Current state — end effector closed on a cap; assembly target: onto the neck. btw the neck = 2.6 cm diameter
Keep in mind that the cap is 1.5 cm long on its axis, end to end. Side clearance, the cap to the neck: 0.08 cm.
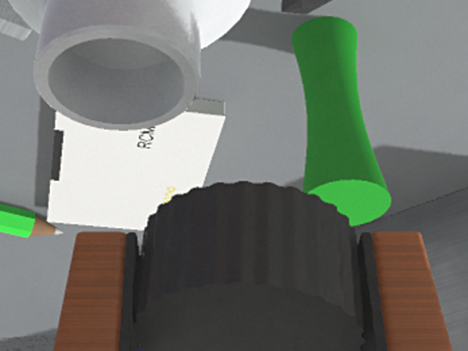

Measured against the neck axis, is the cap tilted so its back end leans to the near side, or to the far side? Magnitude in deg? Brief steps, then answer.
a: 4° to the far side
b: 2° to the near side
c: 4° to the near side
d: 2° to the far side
If it were straight, the cap would be seen about 62° from end-on
It's seen about 60° from end-on
Its back end leans 62 - 60 = 2° to the near side, so its leading end points to the far side
Answer: b
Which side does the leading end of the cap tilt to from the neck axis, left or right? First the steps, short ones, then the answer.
Leading end at (249, 242)
10 mm back along its center line: (248, 306)
If it were straight, that would be at (252, 307)
The difference has a component of 4.3 px left
At about 7.22 px/mm, that's 4.3 / 7.22 = 0.6 mm
Its back end leans asin(0.6 / 10) = 3° that way, so its leading end points right
Answer: Right
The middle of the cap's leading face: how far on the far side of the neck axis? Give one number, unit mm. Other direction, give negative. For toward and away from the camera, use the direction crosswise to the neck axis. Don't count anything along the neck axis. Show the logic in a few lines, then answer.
Leading end at (249, 242), neck at (116, 83)
Gap along the axis ≈ 21.7 mm
Pushed straight on, it lands at (245, 121)
Its miss has a component of 35.0 px to the far side
Scale that way ≈ 3.81 px/mm
Offset = 35.0 / 3.81 = 9.2 mm
Answer: 9.2
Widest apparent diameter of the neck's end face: 161 px
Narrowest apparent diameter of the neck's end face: 100 px
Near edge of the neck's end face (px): (113, 29)
